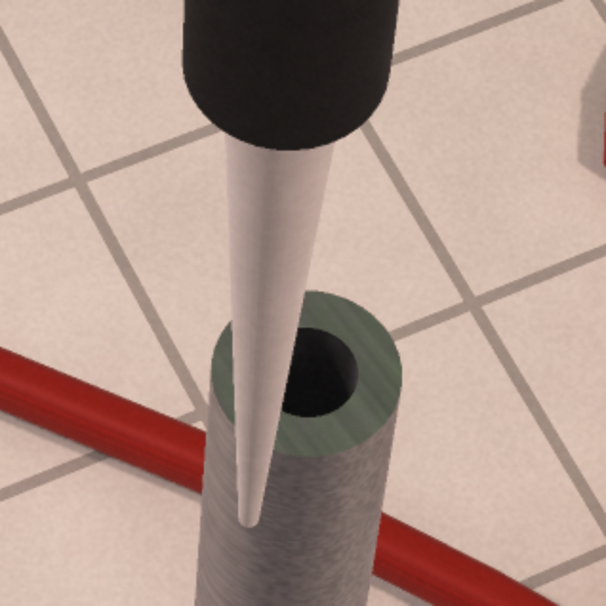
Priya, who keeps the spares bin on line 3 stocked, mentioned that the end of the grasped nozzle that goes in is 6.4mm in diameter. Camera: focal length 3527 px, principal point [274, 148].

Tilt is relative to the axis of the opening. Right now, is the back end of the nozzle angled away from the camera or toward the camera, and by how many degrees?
Toward the camera, 2.0 degrees
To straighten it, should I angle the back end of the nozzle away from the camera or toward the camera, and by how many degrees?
Away from the camera, 2.0 degrees
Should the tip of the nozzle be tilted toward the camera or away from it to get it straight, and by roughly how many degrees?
Toward the camera, 2.0°
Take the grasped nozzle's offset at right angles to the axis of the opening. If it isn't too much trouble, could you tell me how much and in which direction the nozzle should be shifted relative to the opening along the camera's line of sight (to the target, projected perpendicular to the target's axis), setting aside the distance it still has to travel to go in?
12.0 mm away from the camera
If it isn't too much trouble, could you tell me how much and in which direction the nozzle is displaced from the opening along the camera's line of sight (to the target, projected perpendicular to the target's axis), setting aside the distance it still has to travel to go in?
12.0 mm toward the camera
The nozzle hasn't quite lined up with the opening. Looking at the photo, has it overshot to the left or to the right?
It has overshot to the left.
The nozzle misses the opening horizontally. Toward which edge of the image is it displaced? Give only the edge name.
left
